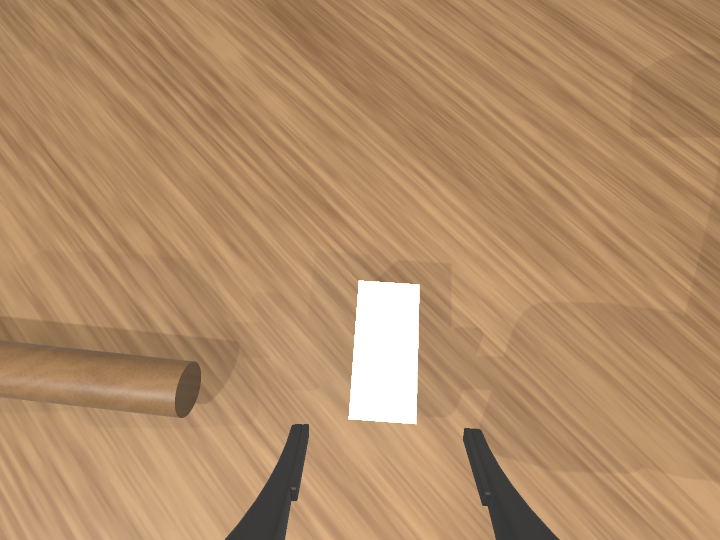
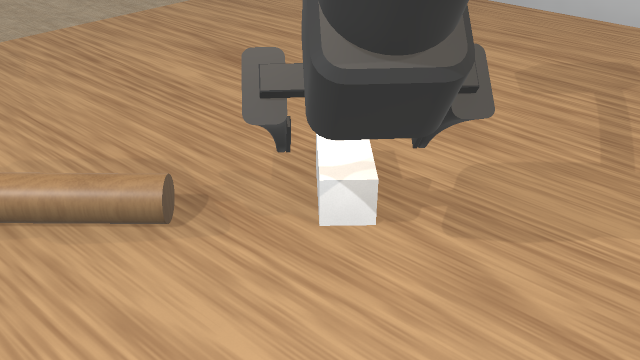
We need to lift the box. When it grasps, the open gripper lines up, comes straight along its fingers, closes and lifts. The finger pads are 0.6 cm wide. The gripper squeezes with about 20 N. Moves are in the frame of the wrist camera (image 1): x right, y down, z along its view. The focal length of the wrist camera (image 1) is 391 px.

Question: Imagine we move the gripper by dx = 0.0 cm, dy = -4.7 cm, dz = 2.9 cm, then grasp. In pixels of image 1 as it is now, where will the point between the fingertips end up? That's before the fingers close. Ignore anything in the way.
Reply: (382, 303)

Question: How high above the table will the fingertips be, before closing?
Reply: 3.7 cm

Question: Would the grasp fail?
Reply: Yes

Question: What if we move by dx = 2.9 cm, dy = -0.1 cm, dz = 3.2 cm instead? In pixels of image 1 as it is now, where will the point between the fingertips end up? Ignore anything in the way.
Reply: (442, 401)

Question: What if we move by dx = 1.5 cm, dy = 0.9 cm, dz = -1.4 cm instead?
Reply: (431, 471)

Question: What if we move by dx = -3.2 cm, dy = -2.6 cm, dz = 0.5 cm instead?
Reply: (306, 361)
